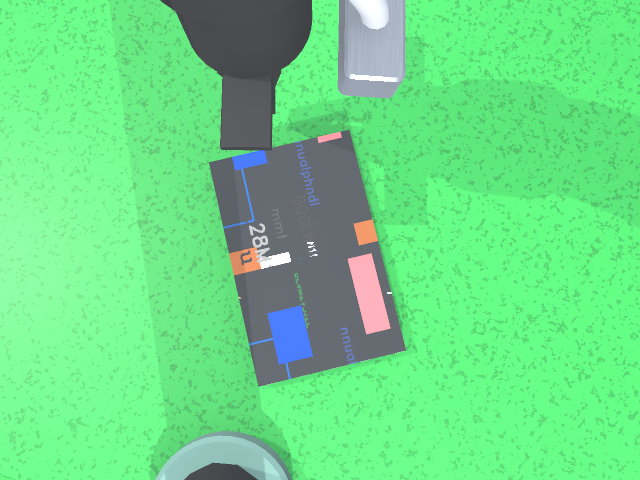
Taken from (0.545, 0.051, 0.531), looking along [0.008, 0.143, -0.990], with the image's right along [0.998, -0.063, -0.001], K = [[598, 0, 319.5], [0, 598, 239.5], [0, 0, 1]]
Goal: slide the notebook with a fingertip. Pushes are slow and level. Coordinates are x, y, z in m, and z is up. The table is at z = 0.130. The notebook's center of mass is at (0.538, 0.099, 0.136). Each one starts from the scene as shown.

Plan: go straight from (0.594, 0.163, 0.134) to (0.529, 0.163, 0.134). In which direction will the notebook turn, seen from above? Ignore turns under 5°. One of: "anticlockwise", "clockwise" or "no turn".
anticlockwise

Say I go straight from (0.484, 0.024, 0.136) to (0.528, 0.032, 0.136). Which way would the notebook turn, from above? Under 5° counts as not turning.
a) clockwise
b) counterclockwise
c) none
b
